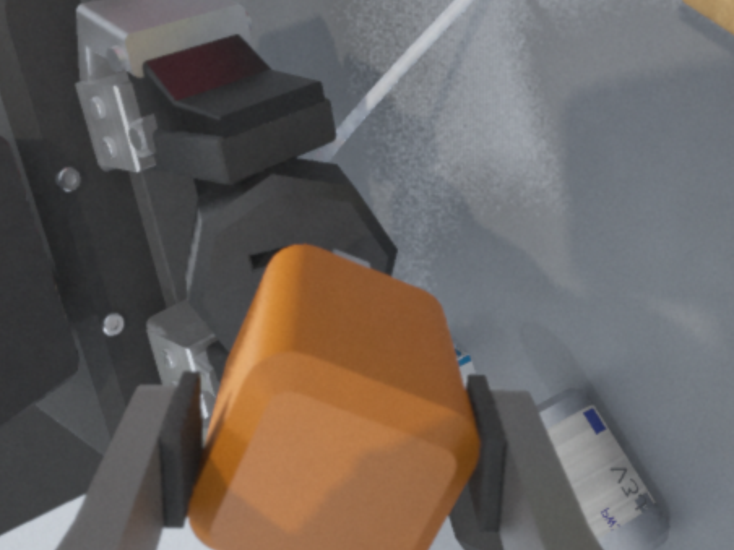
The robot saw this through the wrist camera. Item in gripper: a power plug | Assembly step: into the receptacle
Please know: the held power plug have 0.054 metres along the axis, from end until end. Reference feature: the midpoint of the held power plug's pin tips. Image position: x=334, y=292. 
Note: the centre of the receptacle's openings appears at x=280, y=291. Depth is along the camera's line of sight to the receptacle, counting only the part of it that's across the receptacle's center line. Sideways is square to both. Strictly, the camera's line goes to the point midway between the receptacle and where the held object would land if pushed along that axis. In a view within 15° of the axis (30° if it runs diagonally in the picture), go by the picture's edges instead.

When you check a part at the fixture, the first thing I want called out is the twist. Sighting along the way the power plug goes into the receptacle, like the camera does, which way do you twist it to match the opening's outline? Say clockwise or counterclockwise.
counterclockwise
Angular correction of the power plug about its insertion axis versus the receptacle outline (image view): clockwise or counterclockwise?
counterclockwise
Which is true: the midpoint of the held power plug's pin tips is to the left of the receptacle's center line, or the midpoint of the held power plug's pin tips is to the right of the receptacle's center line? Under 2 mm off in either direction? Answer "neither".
Right
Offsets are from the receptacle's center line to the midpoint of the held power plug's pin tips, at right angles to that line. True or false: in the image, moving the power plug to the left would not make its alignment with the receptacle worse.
True
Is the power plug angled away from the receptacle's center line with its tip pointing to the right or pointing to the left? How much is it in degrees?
Right, 11°
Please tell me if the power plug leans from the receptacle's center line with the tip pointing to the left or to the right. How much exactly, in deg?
Right, 11°
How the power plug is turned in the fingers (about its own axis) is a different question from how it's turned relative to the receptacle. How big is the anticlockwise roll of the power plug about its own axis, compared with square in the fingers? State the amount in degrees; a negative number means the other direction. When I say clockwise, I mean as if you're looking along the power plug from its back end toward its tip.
-22
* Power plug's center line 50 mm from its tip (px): x=331, y=476
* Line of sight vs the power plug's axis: 24°
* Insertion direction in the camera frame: [-0.20, -0.29, 0.94]
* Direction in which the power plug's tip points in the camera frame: [0.00, -0.30, 0.95]
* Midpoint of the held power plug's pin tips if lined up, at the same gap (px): x=288, y=314
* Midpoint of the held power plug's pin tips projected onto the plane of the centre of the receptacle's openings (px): x=323, y=270
